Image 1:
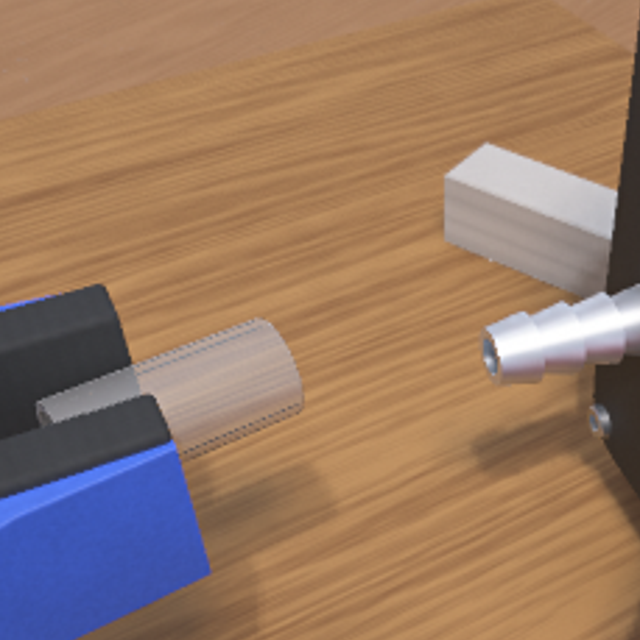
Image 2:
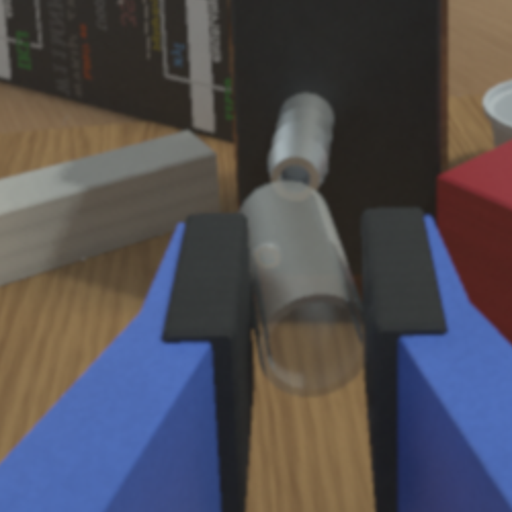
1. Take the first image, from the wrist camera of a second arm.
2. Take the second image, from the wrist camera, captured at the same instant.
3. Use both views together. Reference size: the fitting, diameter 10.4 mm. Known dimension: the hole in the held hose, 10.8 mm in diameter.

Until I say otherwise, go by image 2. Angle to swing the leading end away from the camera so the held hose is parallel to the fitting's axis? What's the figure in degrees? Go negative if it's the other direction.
-3
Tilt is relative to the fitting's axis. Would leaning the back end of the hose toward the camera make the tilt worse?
Yes
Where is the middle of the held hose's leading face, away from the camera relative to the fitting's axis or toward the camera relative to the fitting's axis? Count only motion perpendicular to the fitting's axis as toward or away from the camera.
toward
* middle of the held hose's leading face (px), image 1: (279, 365)
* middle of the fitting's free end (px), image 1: (490, 356)
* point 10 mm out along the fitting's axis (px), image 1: (421, 373)
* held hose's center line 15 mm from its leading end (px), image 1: (166, 411)
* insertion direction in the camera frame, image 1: [0.91, -0.24, 0.34]
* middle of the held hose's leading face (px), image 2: (282, 223)
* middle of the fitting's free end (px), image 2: (295, 178)
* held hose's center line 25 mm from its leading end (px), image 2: (311, 331)
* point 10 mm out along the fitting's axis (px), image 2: (289, 208)
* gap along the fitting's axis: 29.1 mm
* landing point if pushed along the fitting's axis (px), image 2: (299, 134)
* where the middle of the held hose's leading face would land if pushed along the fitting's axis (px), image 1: (495, 316)
